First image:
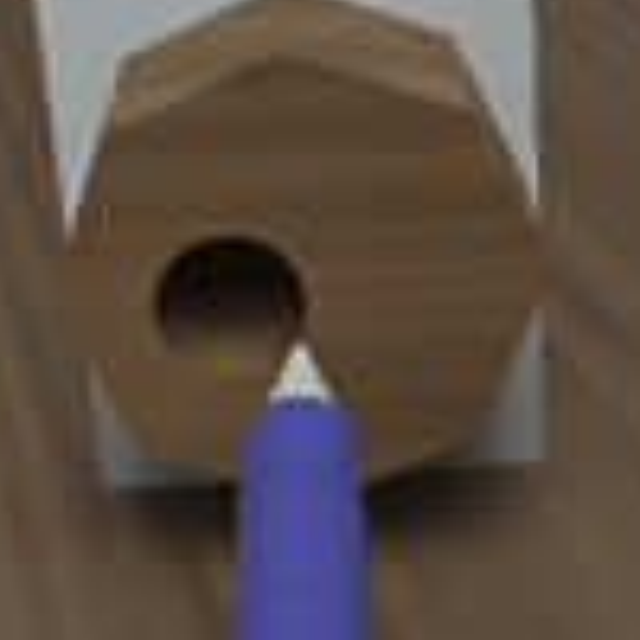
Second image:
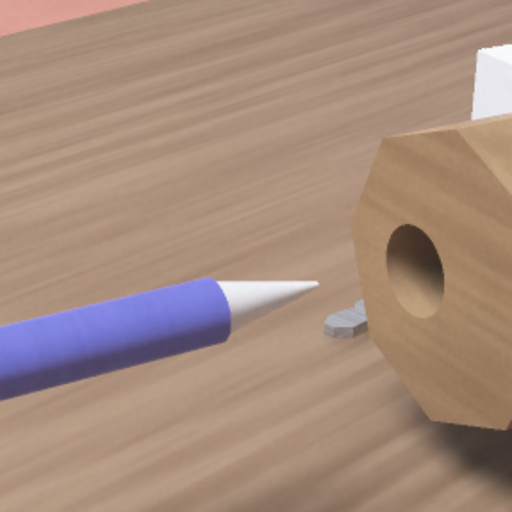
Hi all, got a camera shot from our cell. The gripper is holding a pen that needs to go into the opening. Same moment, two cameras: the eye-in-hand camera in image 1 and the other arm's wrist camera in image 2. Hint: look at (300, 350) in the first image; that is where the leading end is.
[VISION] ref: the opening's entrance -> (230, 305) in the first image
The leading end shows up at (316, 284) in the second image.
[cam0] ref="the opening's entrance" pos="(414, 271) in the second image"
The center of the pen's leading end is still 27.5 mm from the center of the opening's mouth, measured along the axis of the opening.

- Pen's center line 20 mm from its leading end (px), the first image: (300, 447)
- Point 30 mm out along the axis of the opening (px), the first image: (220, 431)
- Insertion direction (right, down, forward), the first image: [0.00, -0.63, 0.78]
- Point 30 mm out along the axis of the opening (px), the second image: (275, 306)
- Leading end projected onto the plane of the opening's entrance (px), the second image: (446, 252)
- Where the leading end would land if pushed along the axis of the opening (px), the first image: (300, 243)
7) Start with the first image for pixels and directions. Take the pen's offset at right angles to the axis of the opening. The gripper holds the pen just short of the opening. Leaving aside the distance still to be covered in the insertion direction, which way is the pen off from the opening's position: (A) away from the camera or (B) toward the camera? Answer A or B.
B
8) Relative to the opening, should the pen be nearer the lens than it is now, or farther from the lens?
Farther
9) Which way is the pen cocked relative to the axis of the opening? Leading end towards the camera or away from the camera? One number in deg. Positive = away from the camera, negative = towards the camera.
0
